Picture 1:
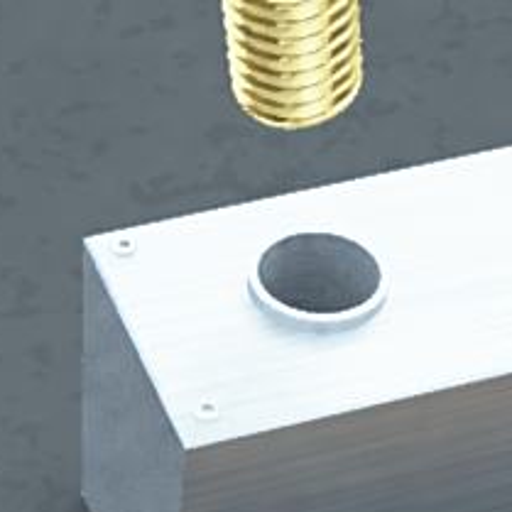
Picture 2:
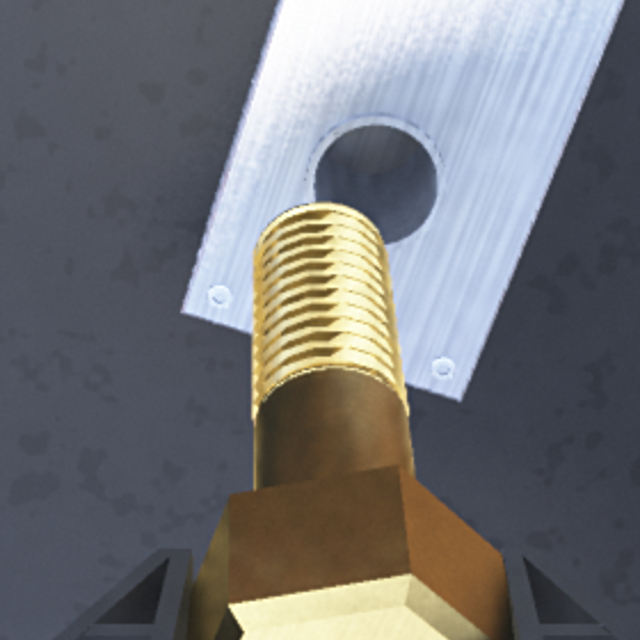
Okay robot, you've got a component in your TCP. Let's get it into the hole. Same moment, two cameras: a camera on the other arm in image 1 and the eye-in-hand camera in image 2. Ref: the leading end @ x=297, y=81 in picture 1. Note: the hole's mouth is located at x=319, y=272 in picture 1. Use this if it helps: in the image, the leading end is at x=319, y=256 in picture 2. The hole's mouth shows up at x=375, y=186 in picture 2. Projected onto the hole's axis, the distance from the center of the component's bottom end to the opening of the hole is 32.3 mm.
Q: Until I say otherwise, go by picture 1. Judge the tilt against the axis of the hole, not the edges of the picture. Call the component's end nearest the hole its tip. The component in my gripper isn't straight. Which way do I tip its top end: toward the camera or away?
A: Away from the camera.
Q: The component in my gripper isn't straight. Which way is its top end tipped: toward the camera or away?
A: Toward the camera.
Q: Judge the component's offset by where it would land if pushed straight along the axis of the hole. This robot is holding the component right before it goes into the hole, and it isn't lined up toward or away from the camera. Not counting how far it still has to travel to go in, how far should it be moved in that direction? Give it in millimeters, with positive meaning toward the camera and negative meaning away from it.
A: +5 mm
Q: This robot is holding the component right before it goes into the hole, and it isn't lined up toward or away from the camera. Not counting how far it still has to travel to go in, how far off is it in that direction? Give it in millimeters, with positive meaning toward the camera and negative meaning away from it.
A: -5 mm
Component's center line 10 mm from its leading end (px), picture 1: x=294, y=32
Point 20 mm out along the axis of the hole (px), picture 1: x=334, y=172
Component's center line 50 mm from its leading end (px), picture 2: x=335, y=484
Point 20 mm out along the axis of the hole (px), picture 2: x=378, y=221
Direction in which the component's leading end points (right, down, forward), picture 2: [-0.05, -0.61, 0.79]
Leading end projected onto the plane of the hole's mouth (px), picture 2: x=323, y=196
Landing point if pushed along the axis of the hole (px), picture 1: x=276, y=248
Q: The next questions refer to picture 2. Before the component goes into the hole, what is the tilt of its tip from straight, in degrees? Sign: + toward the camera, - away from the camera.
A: +14.9°
